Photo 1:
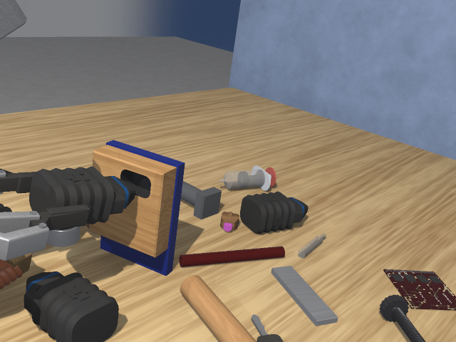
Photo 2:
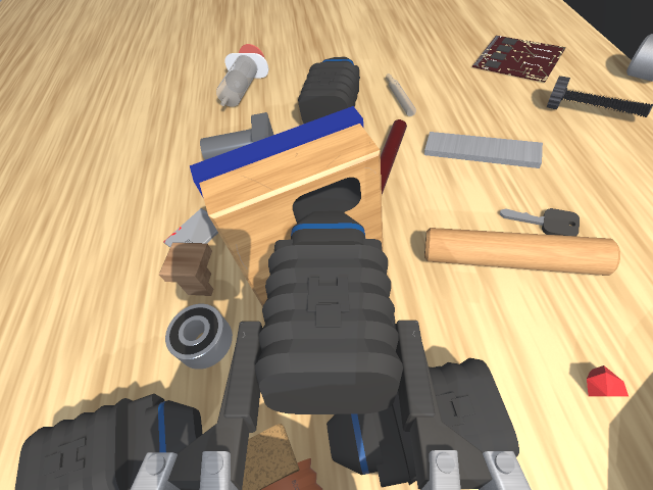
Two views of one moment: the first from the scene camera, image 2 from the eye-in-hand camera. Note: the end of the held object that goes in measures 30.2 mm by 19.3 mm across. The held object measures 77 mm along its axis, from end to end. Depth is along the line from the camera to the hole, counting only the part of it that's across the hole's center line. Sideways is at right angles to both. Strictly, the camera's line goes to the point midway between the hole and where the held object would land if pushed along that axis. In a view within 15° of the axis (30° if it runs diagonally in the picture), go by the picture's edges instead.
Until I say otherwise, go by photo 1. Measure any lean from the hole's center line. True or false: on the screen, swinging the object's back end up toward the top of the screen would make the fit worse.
True

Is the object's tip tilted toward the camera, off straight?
Yes.

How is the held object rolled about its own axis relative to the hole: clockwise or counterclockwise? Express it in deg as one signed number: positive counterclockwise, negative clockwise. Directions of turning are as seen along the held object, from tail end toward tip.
-9

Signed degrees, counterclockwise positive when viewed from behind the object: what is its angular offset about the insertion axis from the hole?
-9

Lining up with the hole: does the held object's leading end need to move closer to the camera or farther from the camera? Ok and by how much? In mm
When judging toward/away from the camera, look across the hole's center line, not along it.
closer, 6 mm
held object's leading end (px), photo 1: x=130, y=191
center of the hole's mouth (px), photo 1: x=135, y=183
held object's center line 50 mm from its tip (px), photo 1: x=75, y=196
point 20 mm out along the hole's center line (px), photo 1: x=120, y=191
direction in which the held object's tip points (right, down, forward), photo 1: [0.70, -0.05, 0.71]
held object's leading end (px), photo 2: x=327, y=219
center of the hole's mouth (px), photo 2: x=327, y=202
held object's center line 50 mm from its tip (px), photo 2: x=328, y=318
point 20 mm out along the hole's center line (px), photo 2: x=346, y=235
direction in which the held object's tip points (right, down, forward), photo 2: [0.00, -0.74, 0.67]
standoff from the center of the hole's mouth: 3 mm
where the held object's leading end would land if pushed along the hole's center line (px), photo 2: x=325, y=214
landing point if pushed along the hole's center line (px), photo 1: x=132, y=189

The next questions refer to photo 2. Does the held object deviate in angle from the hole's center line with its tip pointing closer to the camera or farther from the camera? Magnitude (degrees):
farther, 11°
